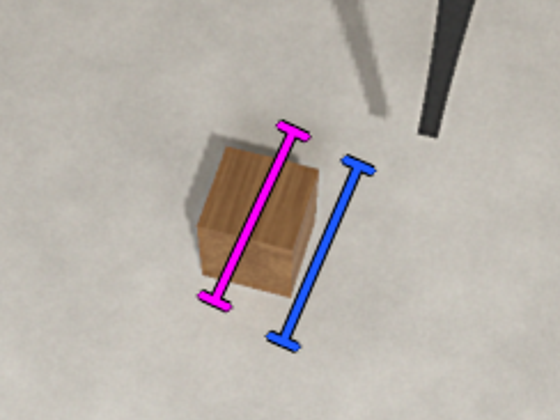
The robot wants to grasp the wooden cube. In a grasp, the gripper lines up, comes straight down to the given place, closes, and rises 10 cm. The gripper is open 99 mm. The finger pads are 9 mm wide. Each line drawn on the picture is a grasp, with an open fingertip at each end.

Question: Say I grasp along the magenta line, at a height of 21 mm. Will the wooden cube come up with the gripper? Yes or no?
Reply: Yes
